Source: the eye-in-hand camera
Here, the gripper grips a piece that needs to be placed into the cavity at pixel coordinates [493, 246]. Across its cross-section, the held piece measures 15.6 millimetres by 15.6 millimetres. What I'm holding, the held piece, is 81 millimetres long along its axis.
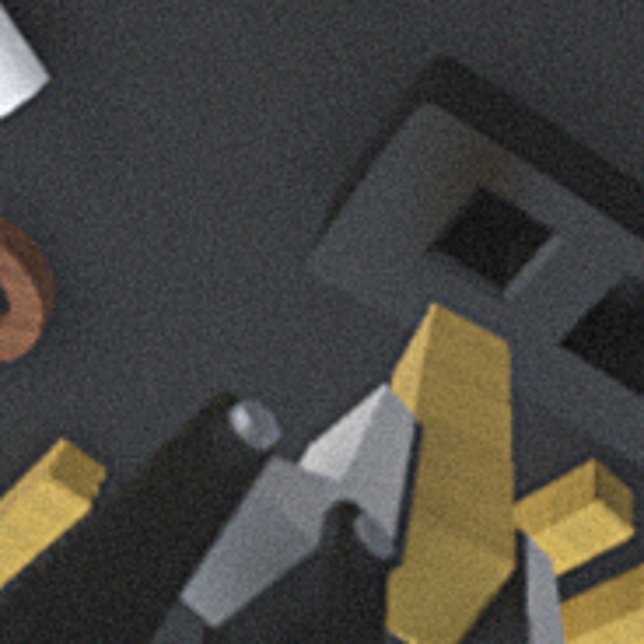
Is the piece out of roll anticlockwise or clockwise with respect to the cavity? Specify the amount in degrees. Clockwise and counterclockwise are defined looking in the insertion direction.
anticlockwise, 6°
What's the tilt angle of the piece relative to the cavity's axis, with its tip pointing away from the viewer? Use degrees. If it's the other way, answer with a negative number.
+18
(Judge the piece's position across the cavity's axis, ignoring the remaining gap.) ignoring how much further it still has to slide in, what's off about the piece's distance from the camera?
it's too far
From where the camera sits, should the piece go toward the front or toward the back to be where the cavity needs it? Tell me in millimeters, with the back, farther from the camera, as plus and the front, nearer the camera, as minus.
-14.5 mm
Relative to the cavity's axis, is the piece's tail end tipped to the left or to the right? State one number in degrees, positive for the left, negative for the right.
-1
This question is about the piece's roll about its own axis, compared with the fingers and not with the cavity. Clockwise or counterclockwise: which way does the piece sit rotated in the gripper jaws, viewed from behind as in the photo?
Counterclockwise
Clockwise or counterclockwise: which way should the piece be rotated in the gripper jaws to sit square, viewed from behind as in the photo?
Clockwise
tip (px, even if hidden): (451, 355)
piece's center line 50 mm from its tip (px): (437, 473)
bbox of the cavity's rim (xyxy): [434, 193, 554, 295]
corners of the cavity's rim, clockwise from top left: (482, 193), (554, 239), (503, 295), (434, 253)
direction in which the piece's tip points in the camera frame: [0.02, -0.42, 0.91]
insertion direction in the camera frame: [0.07, -0.69, 0.72]
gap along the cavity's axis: 17.2 mm
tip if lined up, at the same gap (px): (487, 296)
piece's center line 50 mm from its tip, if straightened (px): (421, 557)
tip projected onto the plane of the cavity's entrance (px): (459, 303)
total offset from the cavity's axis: 15.4 mm
